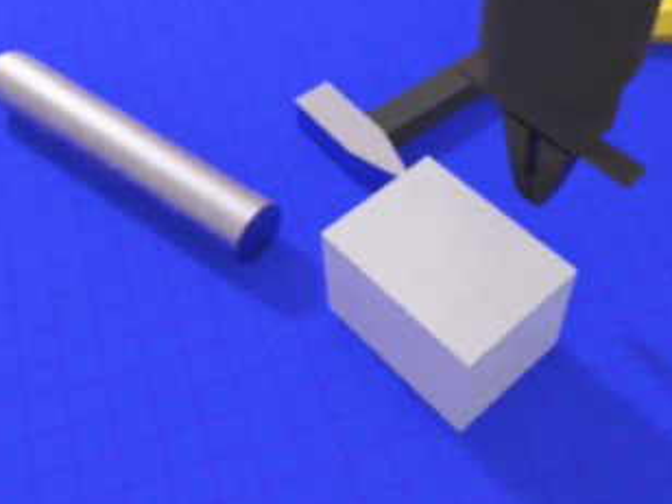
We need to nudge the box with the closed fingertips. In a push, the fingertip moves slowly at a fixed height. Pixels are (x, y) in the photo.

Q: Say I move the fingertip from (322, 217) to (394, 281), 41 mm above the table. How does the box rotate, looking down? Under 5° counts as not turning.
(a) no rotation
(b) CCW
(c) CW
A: b
